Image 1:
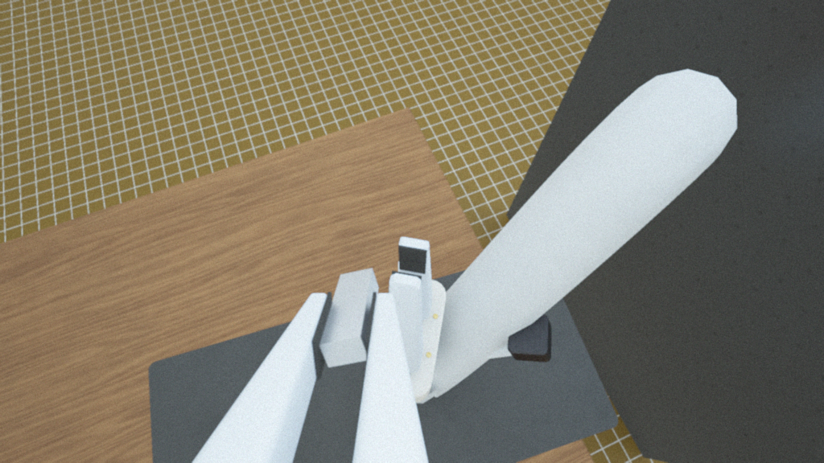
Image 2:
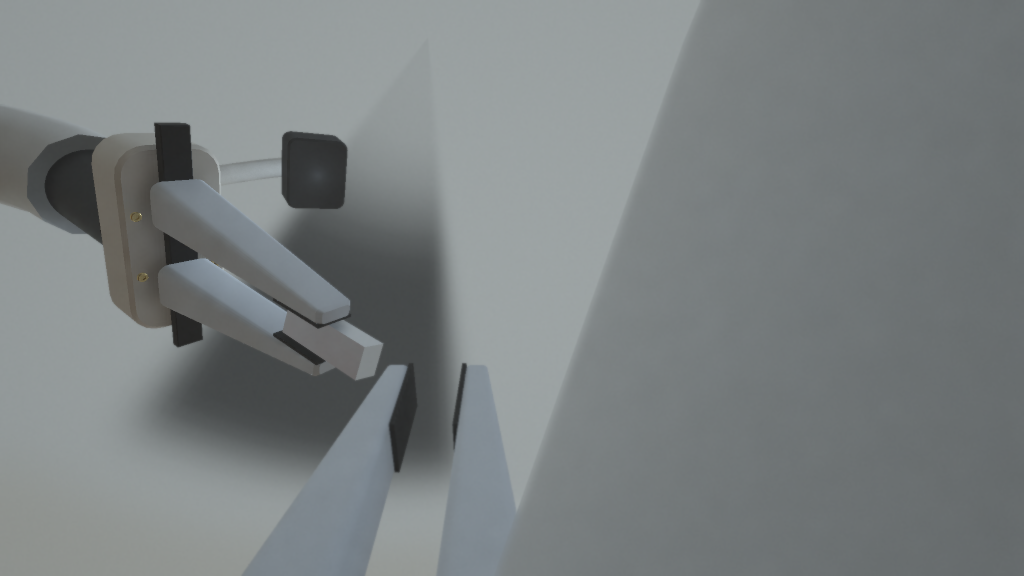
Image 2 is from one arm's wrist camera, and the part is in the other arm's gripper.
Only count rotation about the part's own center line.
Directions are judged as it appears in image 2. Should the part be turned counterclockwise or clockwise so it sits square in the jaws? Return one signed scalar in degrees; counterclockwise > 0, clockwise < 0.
13
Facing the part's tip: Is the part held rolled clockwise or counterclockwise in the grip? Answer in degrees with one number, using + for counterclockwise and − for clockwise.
-13
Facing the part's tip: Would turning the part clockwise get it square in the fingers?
No
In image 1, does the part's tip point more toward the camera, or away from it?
Away
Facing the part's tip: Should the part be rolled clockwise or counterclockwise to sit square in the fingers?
Counterclockwise
